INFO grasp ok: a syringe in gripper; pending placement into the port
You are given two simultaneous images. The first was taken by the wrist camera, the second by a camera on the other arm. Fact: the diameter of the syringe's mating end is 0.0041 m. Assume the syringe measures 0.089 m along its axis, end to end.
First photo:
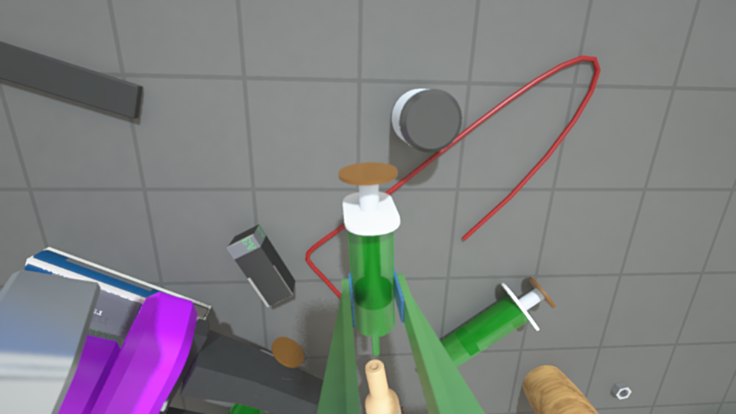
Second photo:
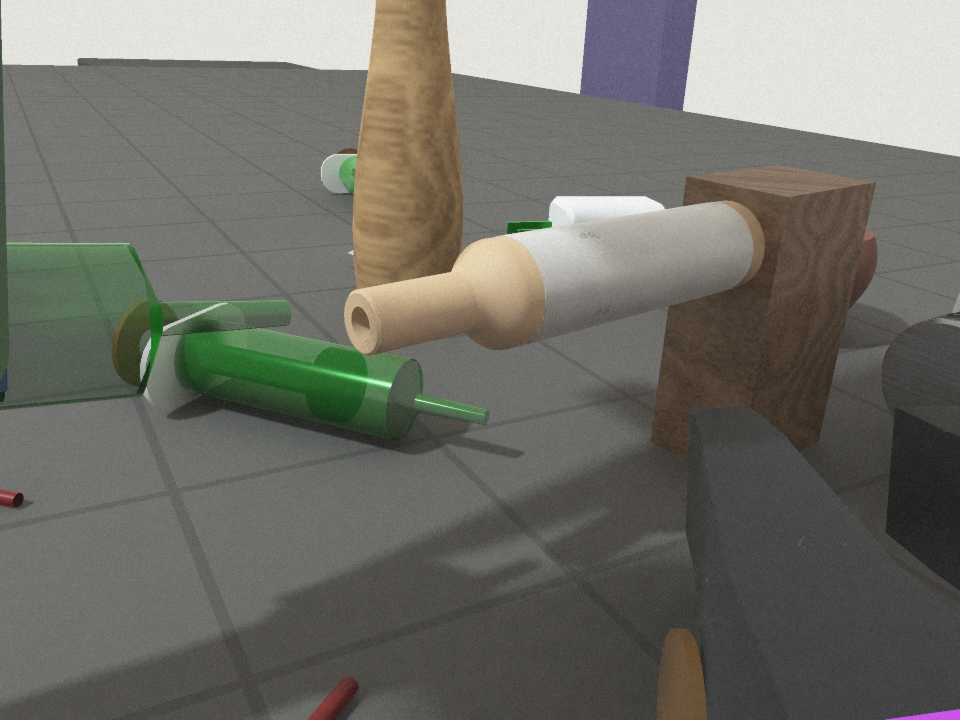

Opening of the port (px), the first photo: [374, 366]
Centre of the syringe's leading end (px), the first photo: [376, 353]
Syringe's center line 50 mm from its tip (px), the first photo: [372, 262]
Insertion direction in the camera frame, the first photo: [0.17, 0.93, 0.33]
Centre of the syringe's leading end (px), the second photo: [286, 313]
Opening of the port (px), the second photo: [360, 323]
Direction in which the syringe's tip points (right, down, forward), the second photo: [0.83, -0.08, 0.56]
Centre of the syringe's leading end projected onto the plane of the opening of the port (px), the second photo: [351, 300]
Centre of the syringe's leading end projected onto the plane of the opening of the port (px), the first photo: [379, 369]
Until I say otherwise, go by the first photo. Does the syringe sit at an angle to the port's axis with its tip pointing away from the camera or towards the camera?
Away
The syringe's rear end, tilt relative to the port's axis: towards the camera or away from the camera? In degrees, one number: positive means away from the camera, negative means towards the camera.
-6
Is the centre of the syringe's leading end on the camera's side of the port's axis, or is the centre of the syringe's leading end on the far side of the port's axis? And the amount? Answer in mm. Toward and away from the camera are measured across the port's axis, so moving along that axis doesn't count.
Camera's side, 3 mm
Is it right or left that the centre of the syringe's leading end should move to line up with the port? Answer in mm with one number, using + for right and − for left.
-2
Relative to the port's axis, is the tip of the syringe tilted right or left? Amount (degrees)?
Left, 6°
